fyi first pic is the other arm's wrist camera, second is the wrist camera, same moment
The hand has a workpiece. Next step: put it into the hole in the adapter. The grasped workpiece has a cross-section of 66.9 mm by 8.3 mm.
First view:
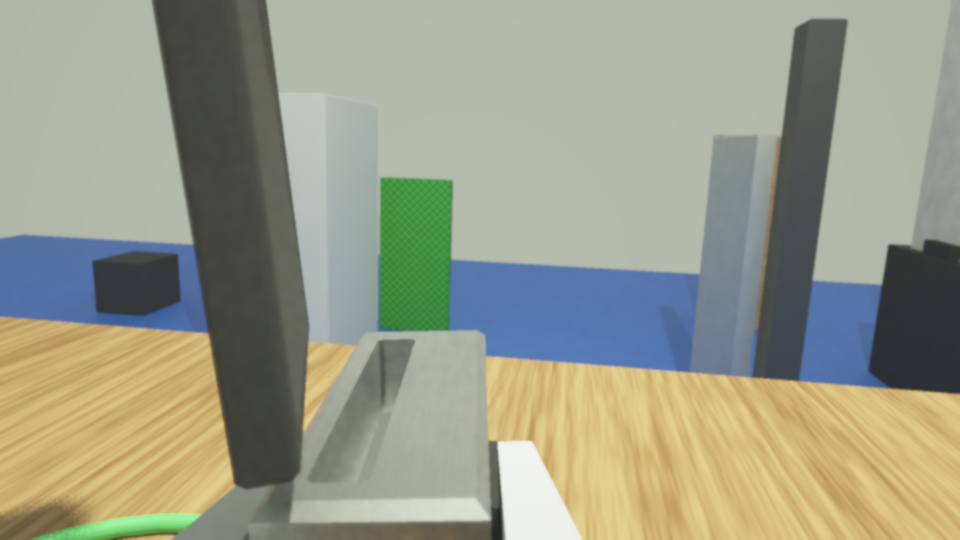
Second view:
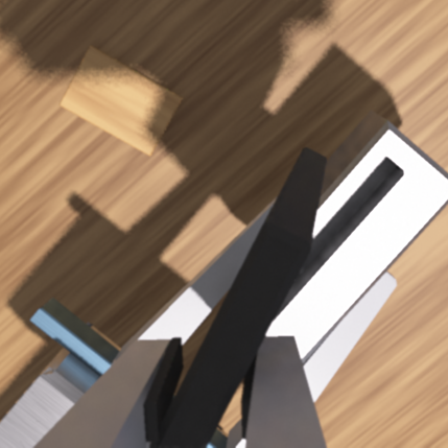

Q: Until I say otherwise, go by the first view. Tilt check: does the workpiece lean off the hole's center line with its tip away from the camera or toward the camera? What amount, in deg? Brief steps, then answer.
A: If it were straight, the workpiece would be seen about 69° from end-on
It's seen about 68° from end-on
Its tail end leans 69 - 68 = 1° toward the camera, so its tip points away from the camera
Answer: away, 1 deg

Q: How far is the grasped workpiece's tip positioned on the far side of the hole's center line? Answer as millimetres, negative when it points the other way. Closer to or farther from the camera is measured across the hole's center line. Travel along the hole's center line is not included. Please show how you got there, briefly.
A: The first view: tip at (283, 389), hole at (375, 391)
The second view: tip at (268, 244), hole at (325, 242)
Let g be the gap along the axis, d the offset away from the first view's camera, and s the offset to the right in the first view
s ≈ -16.6 mm
In the first view it looks 1.7 mm out along the axis: 0.93 g + 0.37 d + 0.03 s = 1.7
In the second view it looks -1.1 mm out along the axis: 0.26 g - 0.81 d + 0.53 s = -1.1
Solving: g = 5.4 mm, d = -7.8 mm
Answer: -7.8

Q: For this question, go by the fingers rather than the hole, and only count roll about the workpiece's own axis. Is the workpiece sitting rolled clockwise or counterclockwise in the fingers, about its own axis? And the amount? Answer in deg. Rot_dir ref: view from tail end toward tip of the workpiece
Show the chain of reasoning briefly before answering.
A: Across its tip, its midline runs from (266, 392) to (299, 387)
Square in the fingers, that would run from (268, 395) to (298, 384)
So it's rolled about 29° clockwise
Answer: clockwise, 29 deg

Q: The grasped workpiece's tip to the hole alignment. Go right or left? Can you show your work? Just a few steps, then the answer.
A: Tip at (283, 389), hole at (375, 391)
Gap along the axis ≈ 5.3 mm
Pushed straight in, it lands at (285, 418)
Its miss has a component of 90.8 px left
Scale that way ≈ 5.48 px/mm
Offset = 90.8 / 5.48 = 16.6 mm
Answer: right

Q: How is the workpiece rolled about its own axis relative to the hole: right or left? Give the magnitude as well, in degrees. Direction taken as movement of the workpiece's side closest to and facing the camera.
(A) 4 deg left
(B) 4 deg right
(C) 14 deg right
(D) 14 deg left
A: C

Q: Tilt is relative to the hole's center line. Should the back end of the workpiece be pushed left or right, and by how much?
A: Right, 3°

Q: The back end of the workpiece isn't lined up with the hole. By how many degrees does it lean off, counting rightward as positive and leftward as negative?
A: -3°

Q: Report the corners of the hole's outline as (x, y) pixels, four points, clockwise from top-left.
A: (378, 339), (415, 338), (369, 482), (304, 483)

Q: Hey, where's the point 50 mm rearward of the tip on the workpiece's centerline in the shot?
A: (241, 98)

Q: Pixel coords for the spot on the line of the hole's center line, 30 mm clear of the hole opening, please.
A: (366, 240)

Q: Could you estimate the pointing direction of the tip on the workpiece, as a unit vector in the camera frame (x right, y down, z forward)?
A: [0.07, 0.97, 0.22]

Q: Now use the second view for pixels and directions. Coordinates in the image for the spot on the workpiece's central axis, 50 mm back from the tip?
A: (245, 298)

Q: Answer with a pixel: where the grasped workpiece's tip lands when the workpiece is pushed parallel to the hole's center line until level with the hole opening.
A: (269, 240)
